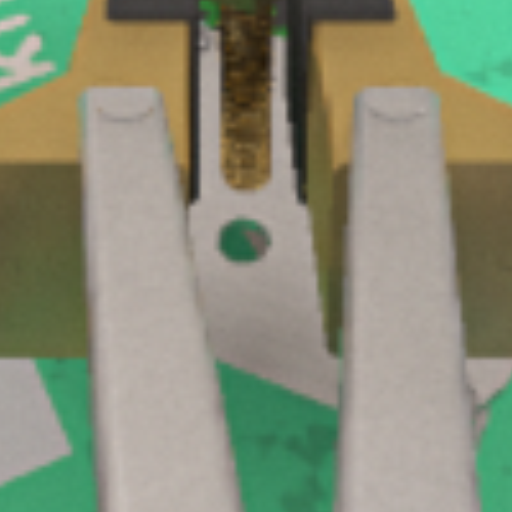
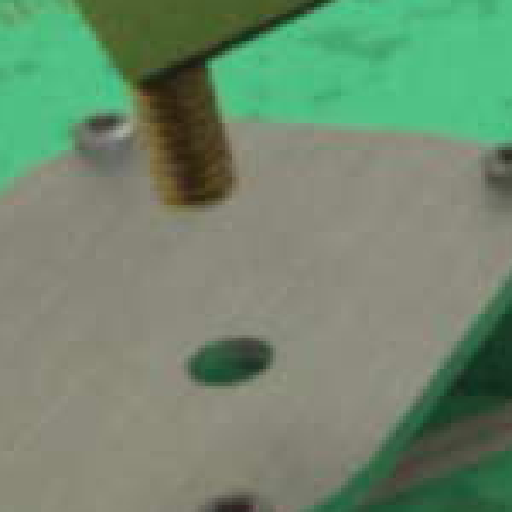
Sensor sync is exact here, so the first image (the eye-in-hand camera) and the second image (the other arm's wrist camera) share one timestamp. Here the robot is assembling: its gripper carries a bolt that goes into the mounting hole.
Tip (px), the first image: [246, 173]
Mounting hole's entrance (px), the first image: [243, 240]
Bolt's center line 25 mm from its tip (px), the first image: [245, 24]
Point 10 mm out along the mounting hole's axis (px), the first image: [245, 191]
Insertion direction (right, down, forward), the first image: [0.00, 0.75, 0.66]
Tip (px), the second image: [198, 191]
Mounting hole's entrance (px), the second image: [230, 361]
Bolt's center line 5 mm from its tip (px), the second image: [182, 130]
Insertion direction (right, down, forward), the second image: [0.14, 0.80, 0.58]
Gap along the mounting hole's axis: 14 mm
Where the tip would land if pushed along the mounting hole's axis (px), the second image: [237, 360]
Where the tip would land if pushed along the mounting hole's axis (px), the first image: [243, 244]
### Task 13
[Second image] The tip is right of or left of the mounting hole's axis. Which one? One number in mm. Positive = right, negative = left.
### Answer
+1
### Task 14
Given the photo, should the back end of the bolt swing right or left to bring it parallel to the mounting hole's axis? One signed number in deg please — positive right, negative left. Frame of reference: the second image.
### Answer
+1
